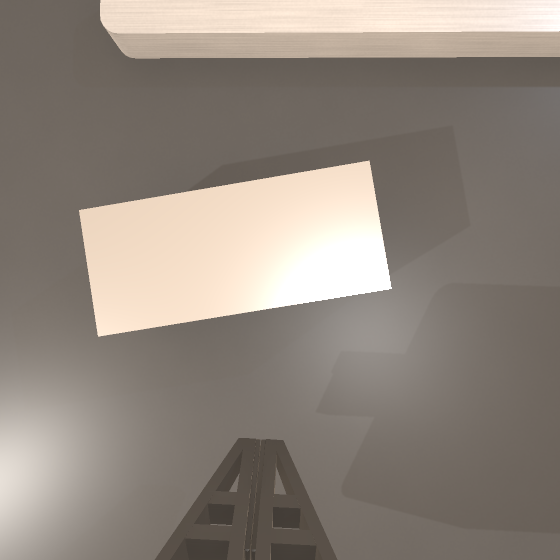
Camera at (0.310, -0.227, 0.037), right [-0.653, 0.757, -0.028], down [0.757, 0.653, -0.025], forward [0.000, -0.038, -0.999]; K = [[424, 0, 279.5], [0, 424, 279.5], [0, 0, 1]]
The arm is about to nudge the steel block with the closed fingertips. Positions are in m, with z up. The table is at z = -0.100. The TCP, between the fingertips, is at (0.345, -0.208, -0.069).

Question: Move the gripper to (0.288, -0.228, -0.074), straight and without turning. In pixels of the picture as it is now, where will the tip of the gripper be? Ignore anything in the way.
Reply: (347, 223)

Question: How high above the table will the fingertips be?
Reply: 0.026 m

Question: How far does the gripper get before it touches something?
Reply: About 0.036 m
